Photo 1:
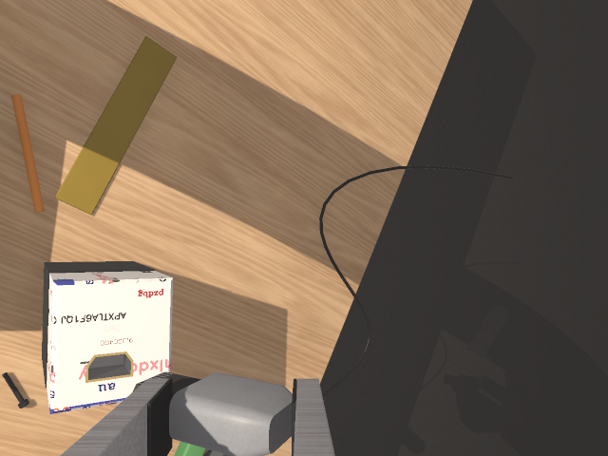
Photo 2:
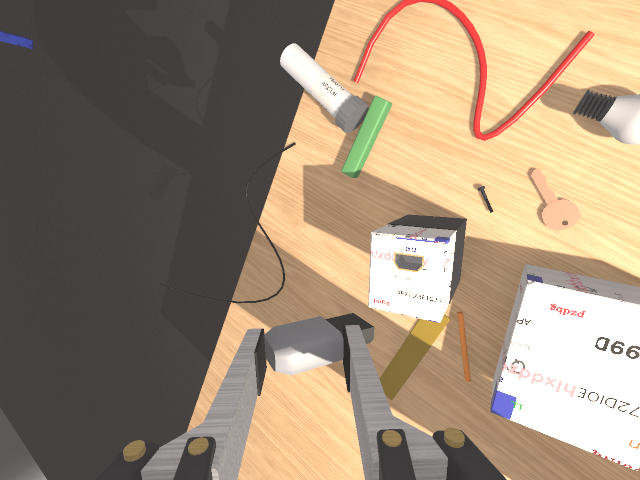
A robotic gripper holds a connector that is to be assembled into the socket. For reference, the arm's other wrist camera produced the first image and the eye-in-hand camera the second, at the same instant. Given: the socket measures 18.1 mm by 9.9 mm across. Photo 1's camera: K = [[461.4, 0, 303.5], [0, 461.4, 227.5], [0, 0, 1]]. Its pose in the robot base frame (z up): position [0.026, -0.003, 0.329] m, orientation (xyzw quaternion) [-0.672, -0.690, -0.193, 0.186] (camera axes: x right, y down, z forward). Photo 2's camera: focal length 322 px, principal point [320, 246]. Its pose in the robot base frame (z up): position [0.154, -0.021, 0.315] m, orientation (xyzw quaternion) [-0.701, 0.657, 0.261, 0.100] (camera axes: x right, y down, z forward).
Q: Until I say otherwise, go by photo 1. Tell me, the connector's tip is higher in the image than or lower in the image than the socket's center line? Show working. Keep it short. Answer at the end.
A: Tip at [150, 392], socket at [110, 366]
Gap along the axis ≈ 78.1 mm
Pushed straight in, it lands at [110, 337]
Its miss has a component of 28.7 px up in the image
Scale that way ≈ 2.17 px/mm
Offset = 28.7 / 2.17 = 13.2 mm
Answer: Higher
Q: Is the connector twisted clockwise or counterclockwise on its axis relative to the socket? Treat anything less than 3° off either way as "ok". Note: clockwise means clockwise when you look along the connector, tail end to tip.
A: ok
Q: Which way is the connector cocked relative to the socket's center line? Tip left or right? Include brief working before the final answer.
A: Tip at [150, 392]
30 mm back along its center line: [230, 411]
If it were straight, that would be at [177, 429]
The difference has a component of 59.9 px right
At about 3.66 px/mm, that's 59.9 / 3.66 = 16.4 mm
Its tail end leans asin(16.4 / 30) = 33° that way, so its tip points left
Answer: Left
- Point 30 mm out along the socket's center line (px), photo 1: [122, 386]
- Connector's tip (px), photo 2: [363, 328]
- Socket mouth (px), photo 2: [408, 262]
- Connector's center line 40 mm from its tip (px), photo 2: [285, 348]
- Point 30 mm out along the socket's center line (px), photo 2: [394, 274]
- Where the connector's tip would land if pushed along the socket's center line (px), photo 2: [407, 280]
